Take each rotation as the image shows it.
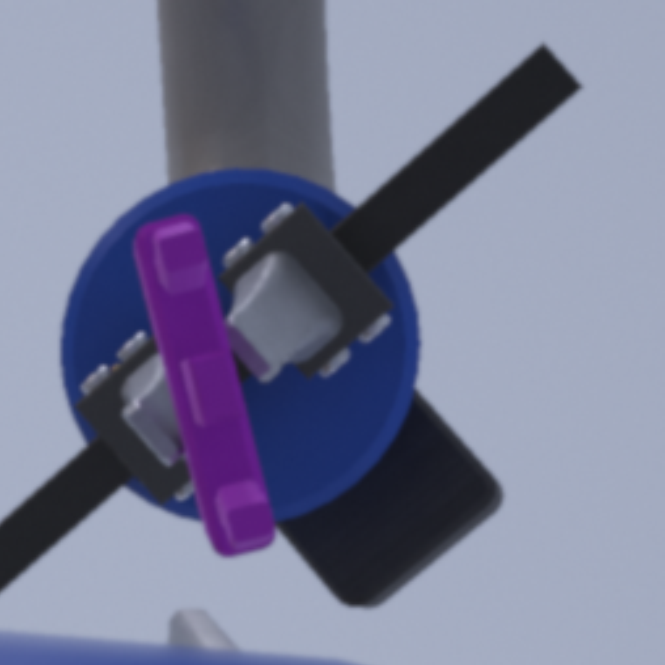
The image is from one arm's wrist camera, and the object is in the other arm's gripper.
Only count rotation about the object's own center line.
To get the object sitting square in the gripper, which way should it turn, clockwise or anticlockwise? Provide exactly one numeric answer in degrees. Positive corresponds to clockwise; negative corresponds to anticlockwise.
-27

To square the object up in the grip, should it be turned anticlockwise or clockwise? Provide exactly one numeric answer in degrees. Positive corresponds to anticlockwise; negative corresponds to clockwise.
+27
